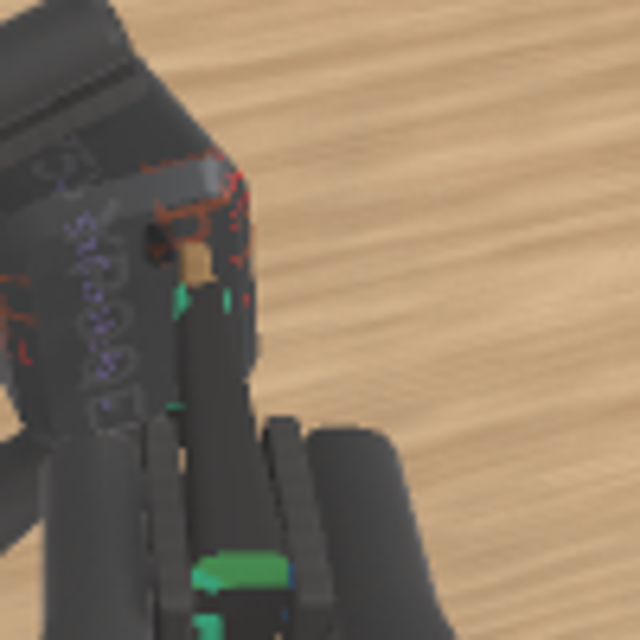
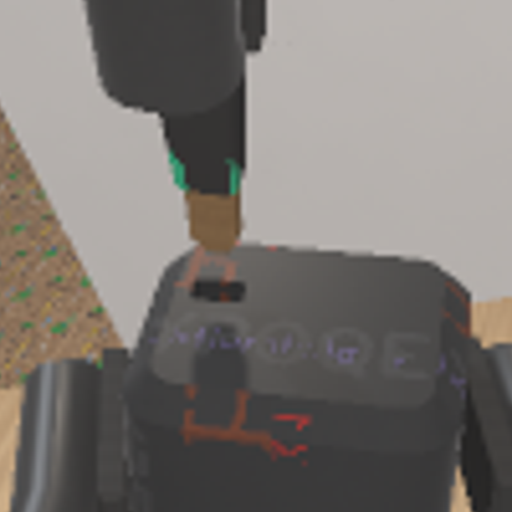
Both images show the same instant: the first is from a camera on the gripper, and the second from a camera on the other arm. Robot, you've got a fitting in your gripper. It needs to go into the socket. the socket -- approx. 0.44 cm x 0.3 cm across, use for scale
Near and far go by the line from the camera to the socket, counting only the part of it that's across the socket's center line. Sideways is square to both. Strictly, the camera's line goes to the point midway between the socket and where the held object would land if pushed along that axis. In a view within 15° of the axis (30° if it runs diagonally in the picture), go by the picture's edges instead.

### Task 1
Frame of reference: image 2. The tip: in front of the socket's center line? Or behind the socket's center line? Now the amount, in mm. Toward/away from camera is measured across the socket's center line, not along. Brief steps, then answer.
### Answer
Image 2: tip at (218, 246), socket at (218, 290)
Image 1: tip at (192, 252), socket at (160, 244)
Let g be the gap along the axis, d the offset away from image 2's camera, and s the offset to the right in image 2
s ≈ 0.1 mm
In image 2 it looks 3.5 mm out along the axis: 0.8 g + 0.6 d = 3.5
In image 1 it looks 1.8 mm across the axis (right is positive): 0.97 d - 0.25 s = 1.8
Solving: g = 3.0 mm, d = 1.9 mm
=> 1.9 mm behind
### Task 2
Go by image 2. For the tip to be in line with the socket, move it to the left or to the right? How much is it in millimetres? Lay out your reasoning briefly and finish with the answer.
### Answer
Tip at (218, 246), socket at (218, 290)
Gap along the axis ≈ 3.0 mm
Pushed straight in, it lands at (218, 277)
Its miss has a component of 1.0 px to the right
Scale that way ≈ 12.33 px/mm
Offset = 1.0 / 12.33 = 0.1 mm
=> 0.1 mm left
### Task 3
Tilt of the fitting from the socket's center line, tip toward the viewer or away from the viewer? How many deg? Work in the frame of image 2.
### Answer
16° away
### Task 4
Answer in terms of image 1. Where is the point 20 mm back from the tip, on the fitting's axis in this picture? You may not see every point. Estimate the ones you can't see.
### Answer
(211, 392)
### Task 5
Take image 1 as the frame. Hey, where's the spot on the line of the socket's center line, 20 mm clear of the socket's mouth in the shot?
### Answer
(249, 366)
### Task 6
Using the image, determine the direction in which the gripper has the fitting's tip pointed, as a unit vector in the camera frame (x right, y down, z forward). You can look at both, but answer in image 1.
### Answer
[-0.03, -0.63, 0.77]
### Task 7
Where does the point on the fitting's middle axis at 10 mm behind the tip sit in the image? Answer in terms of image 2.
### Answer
(208, 161)
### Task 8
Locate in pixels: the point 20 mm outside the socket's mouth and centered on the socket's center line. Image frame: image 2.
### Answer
(213, 63)
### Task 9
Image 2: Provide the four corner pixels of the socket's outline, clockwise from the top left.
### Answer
(194, 277), (248, 282), (242, 304), (187, 298)
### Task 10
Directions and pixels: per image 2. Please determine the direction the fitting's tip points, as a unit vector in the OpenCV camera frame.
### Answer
[0.09, 0.54, 0.84]
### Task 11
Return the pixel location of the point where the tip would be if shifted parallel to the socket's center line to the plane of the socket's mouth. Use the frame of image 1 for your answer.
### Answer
(179, 236)
